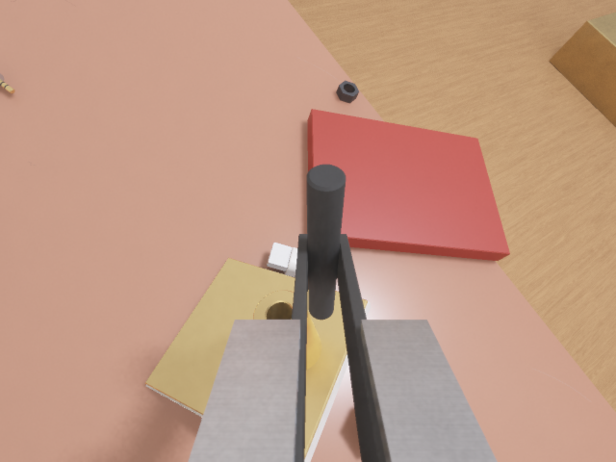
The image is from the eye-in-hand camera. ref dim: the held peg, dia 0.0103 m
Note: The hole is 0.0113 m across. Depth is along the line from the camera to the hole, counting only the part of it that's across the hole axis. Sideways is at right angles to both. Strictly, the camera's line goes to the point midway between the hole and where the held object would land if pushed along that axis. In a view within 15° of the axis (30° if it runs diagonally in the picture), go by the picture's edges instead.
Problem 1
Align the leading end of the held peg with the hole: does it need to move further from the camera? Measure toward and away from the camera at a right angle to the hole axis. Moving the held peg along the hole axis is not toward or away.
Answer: Yes
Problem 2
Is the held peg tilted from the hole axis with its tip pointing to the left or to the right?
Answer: Left
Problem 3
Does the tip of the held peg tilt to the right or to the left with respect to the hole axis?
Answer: Left
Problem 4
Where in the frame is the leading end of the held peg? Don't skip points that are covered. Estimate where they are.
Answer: (321, 309)
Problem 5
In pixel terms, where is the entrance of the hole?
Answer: (279, 313)
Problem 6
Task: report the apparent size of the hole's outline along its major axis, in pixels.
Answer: 27
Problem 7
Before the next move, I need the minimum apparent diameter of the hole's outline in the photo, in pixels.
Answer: 23
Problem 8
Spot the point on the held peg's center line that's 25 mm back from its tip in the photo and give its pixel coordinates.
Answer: (322, 275)
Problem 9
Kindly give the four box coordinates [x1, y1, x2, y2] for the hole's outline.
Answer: [266, 301, 292, 326]
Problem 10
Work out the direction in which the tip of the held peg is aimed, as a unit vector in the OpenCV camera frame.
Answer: [0.01, 0.63, 0.77]
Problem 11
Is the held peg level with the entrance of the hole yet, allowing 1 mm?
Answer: Yes
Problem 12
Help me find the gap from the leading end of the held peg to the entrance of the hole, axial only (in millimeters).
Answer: 1
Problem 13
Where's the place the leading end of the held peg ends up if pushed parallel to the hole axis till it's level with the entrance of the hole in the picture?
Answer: (321, 310)
